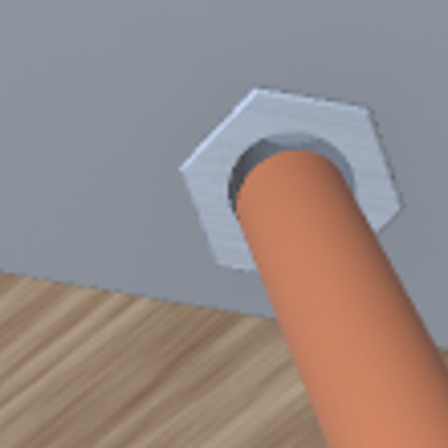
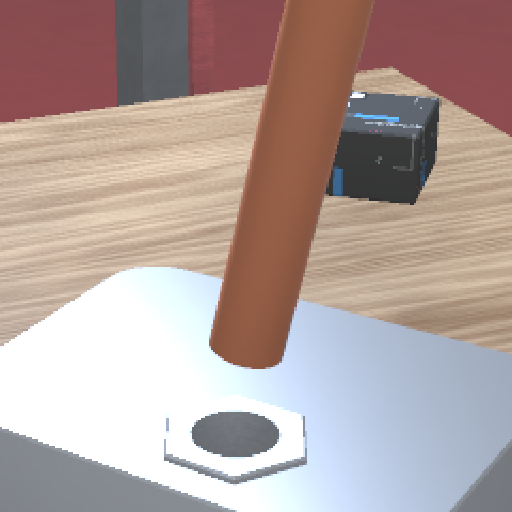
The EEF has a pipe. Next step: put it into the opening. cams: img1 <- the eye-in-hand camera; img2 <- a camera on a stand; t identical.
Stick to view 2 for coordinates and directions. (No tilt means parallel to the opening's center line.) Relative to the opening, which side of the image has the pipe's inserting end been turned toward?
Left

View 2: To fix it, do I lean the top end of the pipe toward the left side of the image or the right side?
Left side

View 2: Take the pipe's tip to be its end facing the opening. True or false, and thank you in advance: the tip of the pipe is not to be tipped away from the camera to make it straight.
True

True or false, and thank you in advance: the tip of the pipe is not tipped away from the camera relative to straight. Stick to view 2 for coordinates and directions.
False

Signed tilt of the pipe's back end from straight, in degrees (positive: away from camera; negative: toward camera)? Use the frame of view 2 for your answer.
-2°

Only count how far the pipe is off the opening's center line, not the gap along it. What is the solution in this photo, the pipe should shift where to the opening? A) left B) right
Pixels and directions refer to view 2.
A

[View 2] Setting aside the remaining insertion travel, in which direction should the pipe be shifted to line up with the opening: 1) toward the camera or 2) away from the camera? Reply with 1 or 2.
1

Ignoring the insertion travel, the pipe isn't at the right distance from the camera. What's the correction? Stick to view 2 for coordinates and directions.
Bring it closer to the camera.
